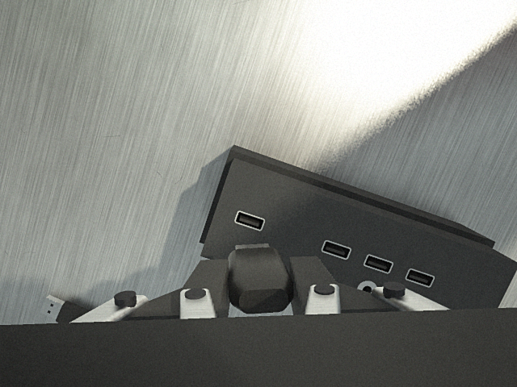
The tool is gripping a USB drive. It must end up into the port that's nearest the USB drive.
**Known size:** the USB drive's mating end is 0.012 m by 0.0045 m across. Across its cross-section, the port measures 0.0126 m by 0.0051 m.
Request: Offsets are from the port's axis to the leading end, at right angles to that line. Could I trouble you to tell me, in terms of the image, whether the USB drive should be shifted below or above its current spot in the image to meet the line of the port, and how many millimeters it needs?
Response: Below, 1.2 mm

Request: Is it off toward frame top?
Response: Yes

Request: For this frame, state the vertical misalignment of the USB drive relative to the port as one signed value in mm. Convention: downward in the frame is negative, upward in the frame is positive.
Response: +1.2 mm

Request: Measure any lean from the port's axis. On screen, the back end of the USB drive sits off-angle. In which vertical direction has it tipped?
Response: Up

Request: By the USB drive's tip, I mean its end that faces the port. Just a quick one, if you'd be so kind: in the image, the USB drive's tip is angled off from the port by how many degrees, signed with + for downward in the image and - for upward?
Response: +3°

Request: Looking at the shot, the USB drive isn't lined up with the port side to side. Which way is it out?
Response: Right

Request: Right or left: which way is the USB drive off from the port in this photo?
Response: It's off to the right.

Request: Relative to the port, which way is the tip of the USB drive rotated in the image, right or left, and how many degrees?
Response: Left, 4 degrees

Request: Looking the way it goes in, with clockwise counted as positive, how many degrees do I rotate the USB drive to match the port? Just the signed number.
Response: +21
